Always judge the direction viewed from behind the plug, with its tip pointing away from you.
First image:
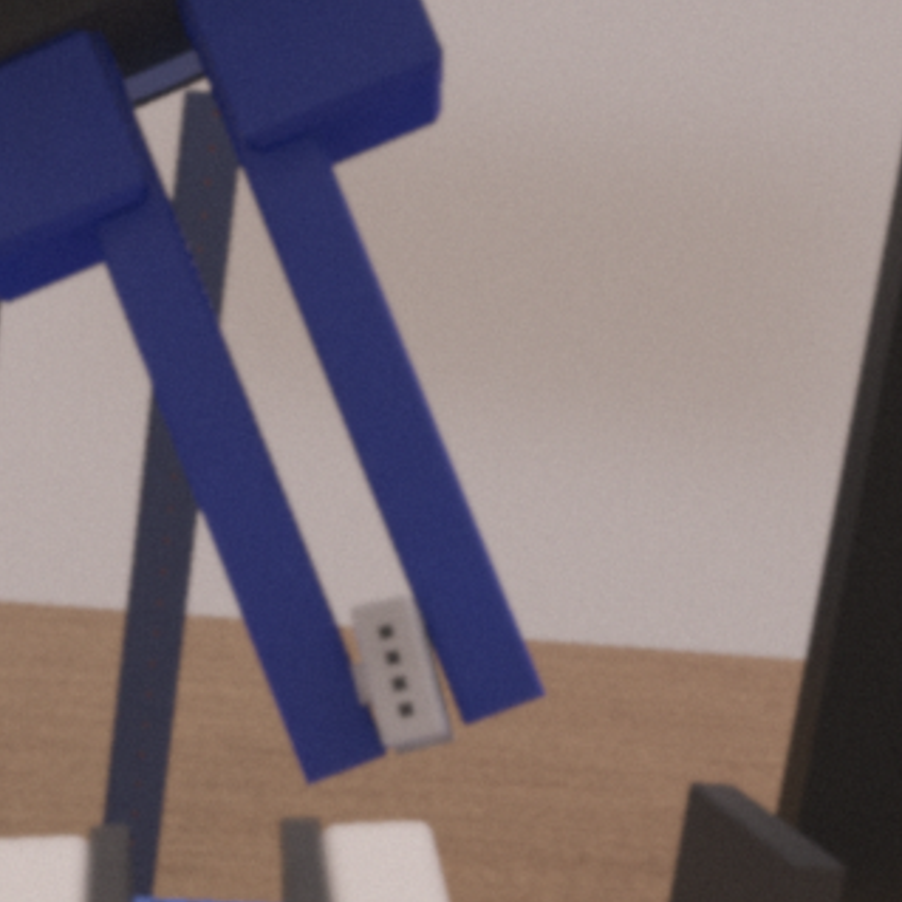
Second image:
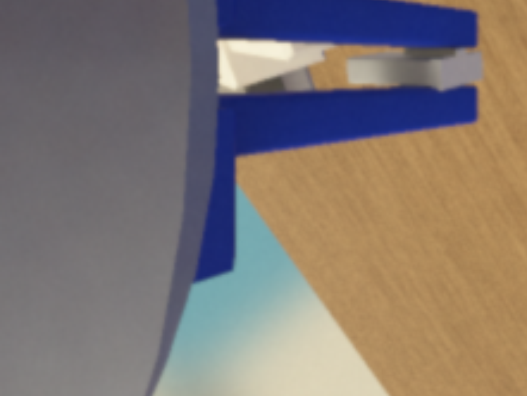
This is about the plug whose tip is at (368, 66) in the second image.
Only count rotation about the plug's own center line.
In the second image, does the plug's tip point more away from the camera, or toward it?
away
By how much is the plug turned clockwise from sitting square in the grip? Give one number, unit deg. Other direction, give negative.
-7
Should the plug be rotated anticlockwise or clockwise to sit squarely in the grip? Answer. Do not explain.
clockwise
